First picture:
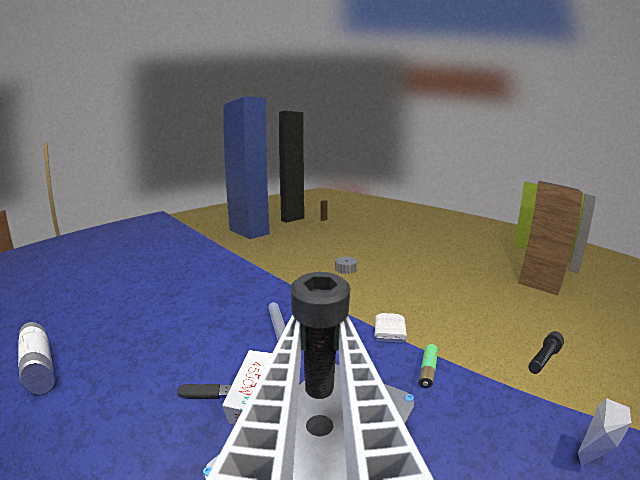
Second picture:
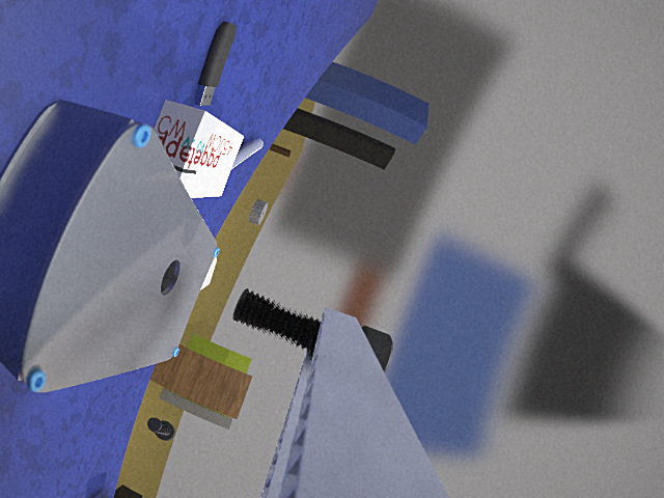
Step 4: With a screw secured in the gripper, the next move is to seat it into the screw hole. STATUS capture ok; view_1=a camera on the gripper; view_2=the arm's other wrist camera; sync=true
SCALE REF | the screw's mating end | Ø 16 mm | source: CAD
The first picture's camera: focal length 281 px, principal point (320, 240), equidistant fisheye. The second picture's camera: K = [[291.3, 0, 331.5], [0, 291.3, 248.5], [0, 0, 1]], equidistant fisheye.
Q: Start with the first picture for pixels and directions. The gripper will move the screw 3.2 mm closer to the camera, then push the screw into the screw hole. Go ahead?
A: No. Swing the screw's back end 3° farther from the camera, pivoting on its tip. Then make that move, and slide it straight in.
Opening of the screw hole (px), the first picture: (319, 425)
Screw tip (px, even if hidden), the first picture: (319, 388)
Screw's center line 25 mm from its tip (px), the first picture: (319, 358)
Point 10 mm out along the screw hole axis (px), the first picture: (319, 416)
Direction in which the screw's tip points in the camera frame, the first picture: [-0.01, 0.93, 0.37]
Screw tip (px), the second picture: (239, 303)
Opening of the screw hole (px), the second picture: (170, 277)
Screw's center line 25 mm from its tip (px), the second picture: (292, 326)
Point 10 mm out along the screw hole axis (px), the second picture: (189, 286)
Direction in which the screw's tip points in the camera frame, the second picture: [-0.92, -0.39, -0.05]
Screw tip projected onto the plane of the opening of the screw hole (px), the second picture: (174, 274)
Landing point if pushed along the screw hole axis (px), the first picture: (319, 421)
